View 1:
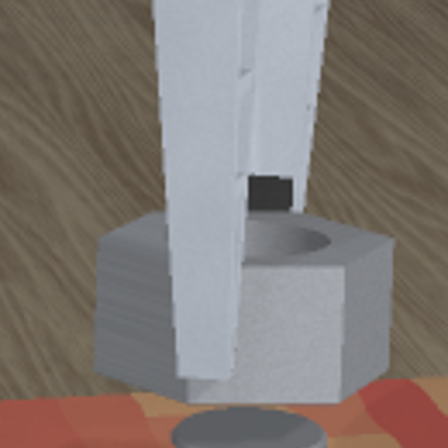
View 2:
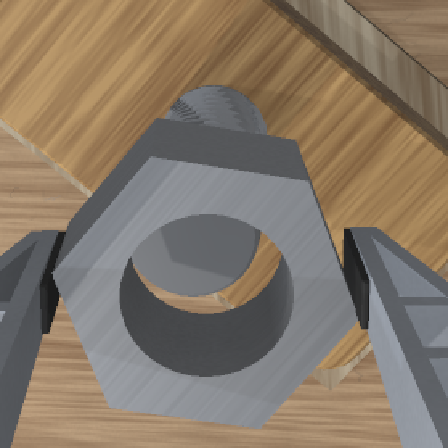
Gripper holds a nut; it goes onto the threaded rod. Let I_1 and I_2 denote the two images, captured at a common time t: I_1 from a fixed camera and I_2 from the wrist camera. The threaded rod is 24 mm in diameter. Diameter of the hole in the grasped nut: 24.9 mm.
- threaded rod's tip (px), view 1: [249, 431]
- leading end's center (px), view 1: [241, 372]
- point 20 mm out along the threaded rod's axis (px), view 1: [253, 302]
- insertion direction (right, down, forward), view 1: [-0.03, 0.97, 0.25]
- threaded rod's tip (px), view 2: [190, 234]
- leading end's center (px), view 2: [206, 241]
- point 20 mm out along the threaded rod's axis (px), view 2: [178, 285]
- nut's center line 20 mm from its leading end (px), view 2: [207, 295]
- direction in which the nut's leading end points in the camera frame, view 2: [-0.03, -0.21, 0.98]
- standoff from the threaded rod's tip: 7.9 mm
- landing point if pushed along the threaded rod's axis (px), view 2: [209, 223]
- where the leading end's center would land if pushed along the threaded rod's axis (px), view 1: [240, 422]
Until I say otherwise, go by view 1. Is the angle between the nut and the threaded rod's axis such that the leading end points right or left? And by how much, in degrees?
0 deg
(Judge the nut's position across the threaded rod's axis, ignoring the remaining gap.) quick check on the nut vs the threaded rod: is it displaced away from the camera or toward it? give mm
away from the camera, 3.6 mm
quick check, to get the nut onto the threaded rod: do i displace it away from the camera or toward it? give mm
toward the camera, 3.6 mm
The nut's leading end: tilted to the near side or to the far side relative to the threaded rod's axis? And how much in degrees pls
near side, 5 deg
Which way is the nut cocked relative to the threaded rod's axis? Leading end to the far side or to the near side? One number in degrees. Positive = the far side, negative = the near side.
-5
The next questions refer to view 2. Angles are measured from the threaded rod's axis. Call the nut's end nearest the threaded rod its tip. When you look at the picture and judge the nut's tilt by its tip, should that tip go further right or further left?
The tip should go further right.
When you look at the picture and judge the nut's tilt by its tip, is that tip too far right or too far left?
The tip is too far left.
